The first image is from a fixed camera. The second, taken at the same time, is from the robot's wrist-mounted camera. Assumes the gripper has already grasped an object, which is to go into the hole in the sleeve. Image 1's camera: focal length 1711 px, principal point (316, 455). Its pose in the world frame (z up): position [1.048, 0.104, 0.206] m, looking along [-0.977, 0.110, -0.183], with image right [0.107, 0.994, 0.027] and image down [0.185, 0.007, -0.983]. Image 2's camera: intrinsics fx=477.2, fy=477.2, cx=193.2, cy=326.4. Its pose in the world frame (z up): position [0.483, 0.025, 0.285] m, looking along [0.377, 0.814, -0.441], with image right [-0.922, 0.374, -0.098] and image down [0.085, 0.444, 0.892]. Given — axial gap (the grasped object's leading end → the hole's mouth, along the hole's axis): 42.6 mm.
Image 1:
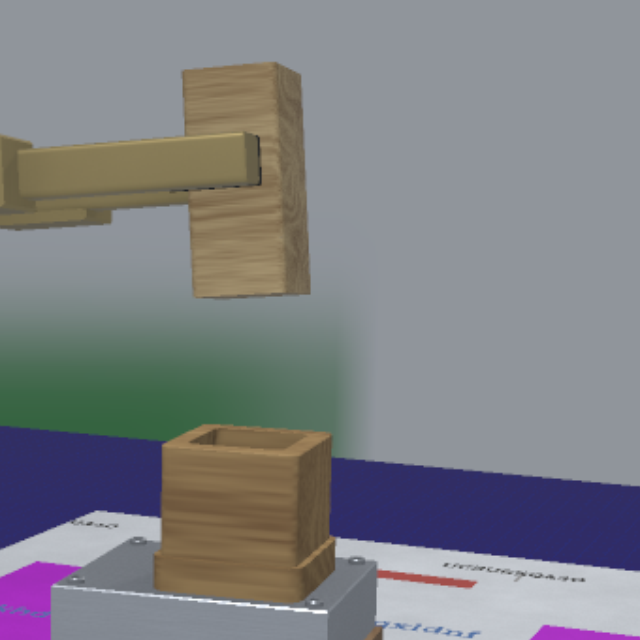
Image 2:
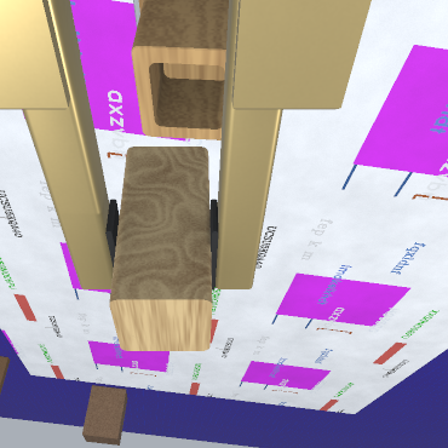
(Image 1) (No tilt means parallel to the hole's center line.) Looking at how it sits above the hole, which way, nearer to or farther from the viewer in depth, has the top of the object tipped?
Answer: Away from the viewer

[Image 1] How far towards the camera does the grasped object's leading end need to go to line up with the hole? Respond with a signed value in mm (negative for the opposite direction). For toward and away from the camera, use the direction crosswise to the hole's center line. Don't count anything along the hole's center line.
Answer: -3

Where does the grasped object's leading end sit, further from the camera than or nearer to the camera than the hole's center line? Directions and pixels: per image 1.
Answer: nearer

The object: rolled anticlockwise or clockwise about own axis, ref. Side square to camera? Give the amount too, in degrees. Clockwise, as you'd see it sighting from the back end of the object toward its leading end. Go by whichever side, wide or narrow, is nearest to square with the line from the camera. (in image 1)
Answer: clockwise, 18°
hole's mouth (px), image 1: (249, 438)
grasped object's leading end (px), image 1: (252, 296)
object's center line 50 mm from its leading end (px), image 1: (244, 122)
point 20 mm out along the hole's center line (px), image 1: (250, 371)
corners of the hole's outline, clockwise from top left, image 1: (185, 443), (217, 427), (310, 434), (283, 450)
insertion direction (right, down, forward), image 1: [-0.03, 0.98, 0.18]
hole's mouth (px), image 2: (187, 98)
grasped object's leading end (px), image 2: (169, 179)
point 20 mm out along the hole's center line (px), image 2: (182, 133)
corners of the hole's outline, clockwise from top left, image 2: (148, 62), (225, 65), (223, 129), (155, 126)
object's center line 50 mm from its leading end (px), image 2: (164, 289)
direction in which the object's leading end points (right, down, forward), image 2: [0.00, -0.85, 0.53]
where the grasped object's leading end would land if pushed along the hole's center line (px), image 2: (181, 100)
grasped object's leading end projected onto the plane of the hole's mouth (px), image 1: (250, 440)
